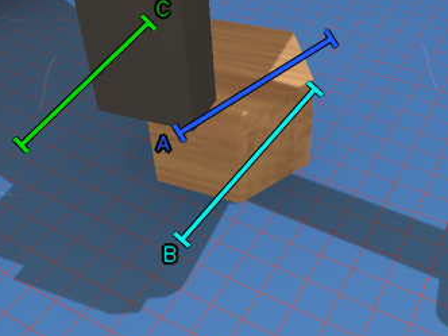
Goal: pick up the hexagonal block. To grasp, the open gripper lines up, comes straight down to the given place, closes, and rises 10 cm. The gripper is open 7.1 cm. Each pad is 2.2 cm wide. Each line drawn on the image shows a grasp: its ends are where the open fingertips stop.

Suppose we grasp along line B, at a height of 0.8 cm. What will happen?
It's held firmly, and lifts cleanly.
